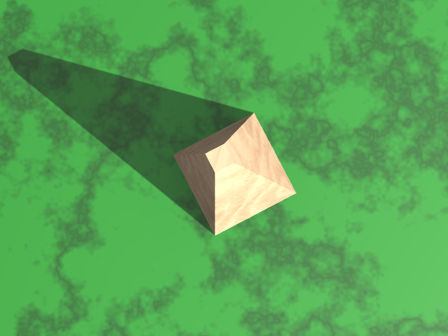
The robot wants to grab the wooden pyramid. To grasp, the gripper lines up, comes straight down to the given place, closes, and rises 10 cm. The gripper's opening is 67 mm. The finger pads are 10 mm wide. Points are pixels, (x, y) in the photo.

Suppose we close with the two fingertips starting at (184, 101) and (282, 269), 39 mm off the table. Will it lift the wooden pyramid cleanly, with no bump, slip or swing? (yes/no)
yes
